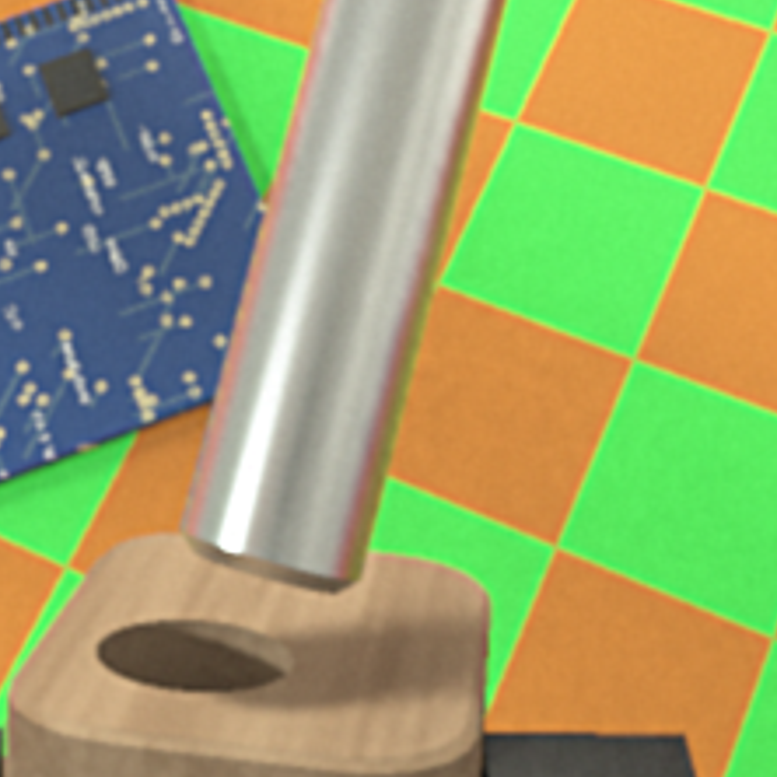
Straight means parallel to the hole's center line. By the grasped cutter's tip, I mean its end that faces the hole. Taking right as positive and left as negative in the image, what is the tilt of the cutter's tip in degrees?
-12°
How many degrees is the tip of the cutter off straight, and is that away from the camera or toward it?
14°, toward the camera
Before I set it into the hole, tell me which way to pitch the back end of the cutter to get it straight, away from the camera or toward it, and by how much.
Toward the camera by 14°
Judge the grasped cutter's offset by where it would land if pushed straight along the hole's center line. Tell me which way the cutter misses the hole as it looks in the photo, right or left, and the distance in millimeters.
Right, 4.2 millimeters
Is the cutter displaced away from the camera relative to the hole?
No
